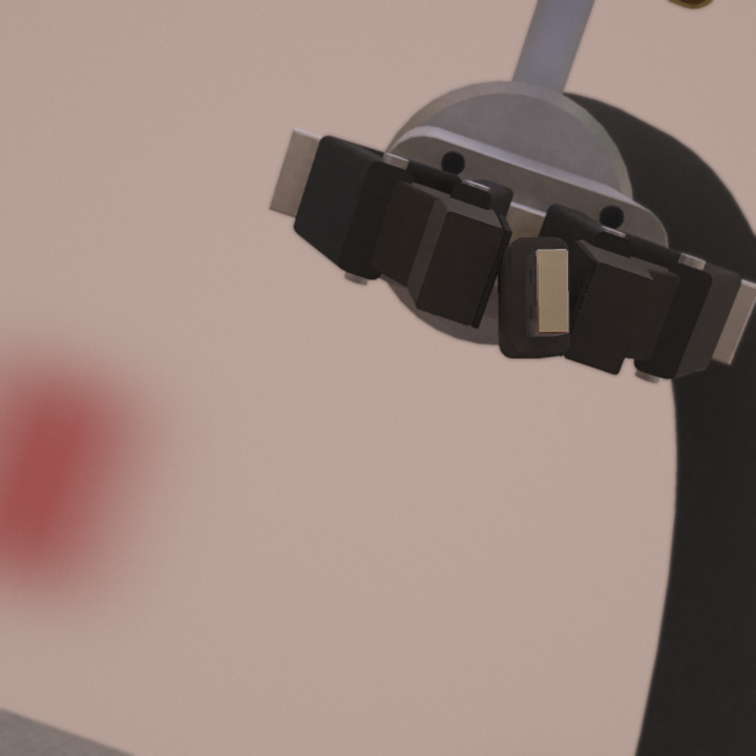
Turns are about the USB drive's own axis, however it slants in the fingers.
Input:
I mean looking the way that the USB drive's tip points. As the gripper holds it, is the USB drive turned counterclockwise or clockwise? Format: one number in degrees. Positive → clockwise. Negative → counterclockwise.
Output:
19
